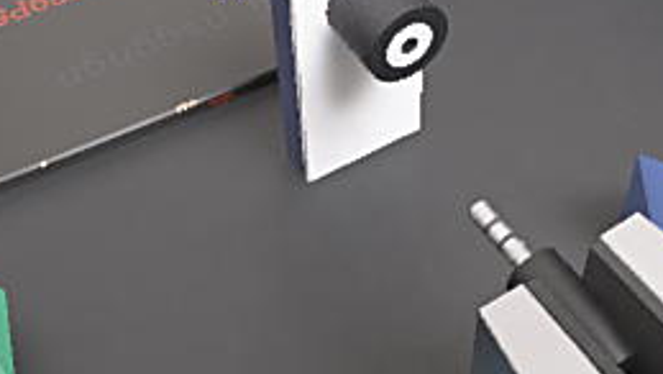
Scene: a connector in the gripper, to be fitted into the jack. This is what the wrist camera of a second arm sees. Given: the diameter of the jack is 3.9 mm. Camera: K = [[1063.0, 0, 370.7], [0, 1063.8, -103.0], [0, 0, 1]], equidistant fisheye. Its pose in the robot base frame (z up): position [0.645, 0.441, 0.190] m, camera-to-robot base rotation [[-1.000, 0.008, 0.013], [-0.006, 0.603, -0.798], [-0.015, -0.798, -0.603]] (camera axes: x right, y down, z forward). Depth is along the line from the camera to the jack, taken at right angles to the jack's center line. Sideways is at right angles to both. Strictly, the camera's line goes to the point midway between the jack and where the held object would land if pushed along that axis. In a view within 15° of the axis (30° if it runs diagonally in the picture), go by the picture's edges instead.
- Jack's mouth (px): (409, 45)
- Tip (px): (476, 207)
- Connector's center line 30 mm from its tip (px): (599, 345)
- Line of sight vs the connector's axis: 63°
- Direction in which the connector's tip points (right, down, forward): [-0.53, -0.51, 0.68]
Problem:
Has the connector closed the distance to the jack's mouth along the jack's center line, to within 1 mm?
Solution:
No
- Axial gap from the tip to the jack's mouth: 3.51 cm
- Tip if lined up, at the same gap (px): (531, 175)
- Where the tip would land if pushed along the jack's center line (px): (356, 70)
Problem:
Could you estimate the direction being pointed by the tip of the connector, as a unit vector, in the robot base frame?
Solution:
[0.53, -0.85, 0.00]
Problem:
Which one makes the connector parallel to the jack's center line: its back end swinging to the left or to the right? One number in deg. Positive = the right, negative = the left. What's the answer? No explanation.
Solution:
0
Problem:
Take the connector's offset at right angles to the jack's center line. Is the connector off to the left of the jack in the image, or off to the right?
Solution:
It's off to the left.
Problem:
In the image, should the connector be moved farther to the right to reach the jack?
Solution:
Yes
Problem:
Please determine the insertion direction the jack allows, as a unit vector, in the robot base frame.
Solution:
[0.53, -0.85, 0.00]
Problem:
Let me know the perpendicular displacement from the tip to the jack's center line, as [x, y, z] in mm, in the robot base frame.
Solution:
[-9.2, -5.8, 0.2]
